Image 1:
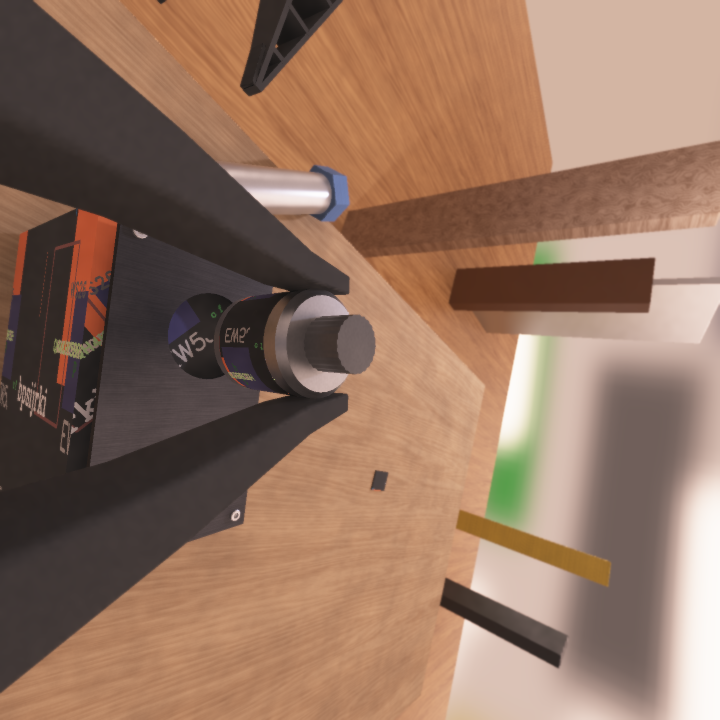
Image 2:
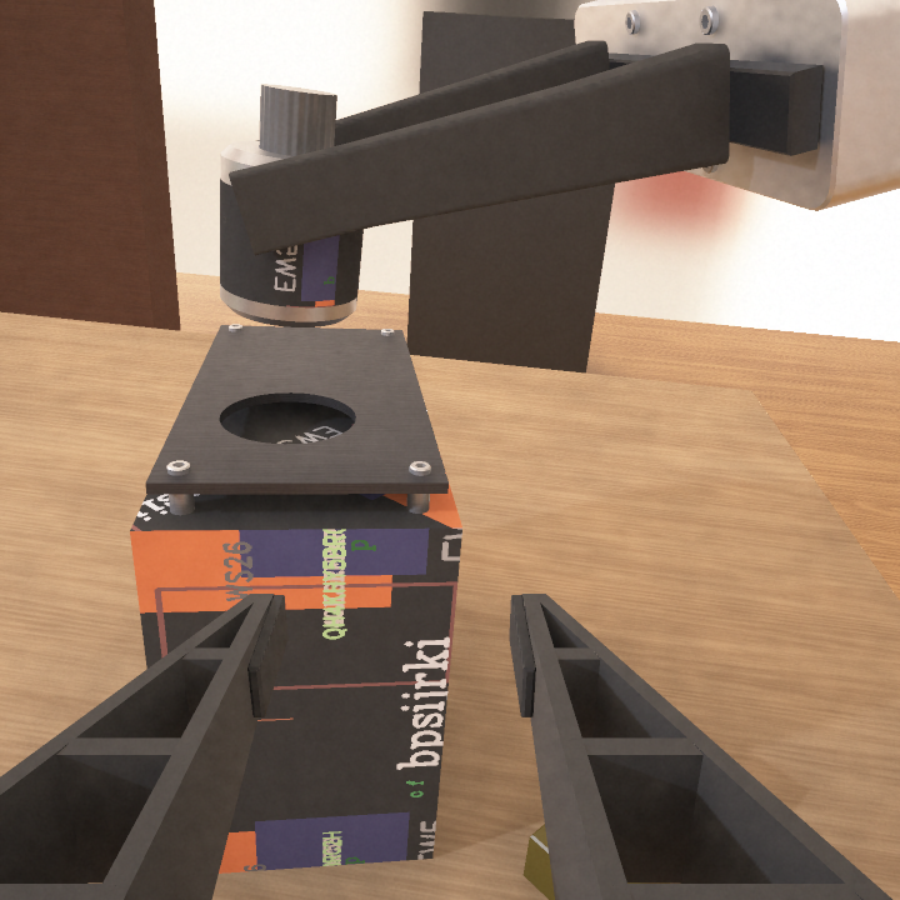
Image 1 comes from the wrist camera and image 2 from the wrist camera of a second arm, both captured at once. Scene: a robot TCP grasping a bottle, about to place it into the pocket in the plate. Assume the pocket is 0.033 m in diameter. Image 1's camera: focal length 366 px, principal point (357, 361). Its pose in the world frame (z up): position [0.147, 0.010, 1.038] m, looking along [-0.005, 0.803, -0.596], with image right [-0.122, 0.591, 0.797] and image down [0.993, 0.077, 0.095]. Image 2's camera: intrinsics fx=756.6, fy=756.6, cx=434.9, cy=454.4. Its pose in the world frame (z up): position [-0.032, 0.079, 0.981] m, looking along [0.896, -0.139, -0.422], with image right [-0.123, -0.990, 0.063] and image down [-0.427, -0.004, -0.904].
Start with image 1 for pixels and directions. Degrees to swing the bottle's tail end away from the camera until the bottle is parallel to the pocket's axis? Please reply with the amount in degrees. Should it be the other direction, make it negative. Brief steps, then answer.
Leading end at (253, 343)
30 mm back along its center line: (314, 343)
If it were straight, that would be at (318, 349)
The difference has a component of 4.6 px towards the camera
At about 2.39 px/mm, that's 4.6 / 2.39 = 1.9 mm
Its tail end leans asin(1.9 / 30) = 4° that way, so its leading end points away from the camera
Final answer: 4

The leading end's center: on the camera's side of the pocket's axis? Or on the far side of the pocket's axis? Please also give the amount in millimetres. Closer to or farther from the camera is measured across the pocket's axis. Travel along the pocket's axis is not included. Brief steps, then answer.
Image 1: leading end at (253, 343), pocket at (211, 336)
Image 2: leading end at (289, 308), pocket at (288, 416)
Let g be the gap along the axis, d the offset away from image 1's camera, and s the offset downward in image 1
s ≈ 0.8 mm
In image 1 it looks 13.5 mm out along the axis: 0.52 g + 0.85 d = 13.5
In image 2 it looks 25.1 mm out along the axis: 0.92 g + 0.01 d + 0.38 s = 25.1
Solving: g = 27.0 mm, d = -0.6 mm
Final answer: Camera's side, 0.6 mm

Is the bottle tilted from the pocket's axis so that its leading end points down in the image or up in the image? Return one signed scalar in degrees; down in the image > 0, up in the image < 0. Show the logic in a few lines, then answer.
Leading end at (253, 343)
30 mm back along its center line: (314, 343)
If it were straight, that would be at (318, 349)
The difference has a component of 5.5 px up in the image
At about 3.47 px/mm, that's 5.5 / 3.47 = 1.6 mm
Its tail end leans asin(1.6 / 30) = 3° that way, so its leading end points down in the image
Final answer: 3
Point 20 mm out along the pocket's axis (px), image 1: (243, 339)
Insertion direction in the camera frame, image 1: [-0.80, -0.10, 0.60]
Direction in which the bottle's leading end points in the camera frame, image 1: [-0.76, -0.04, 0.65]
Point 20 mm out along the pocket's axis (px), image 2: (287, 337)
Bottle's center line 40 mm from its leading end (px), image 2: (297, 122)
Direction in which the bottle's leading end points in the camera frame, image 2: [-0.13, 0.88, 0.46]
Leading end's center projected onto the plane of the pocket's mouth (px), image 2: (291, 415)
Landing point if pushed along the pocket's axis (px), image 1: (209, 338)
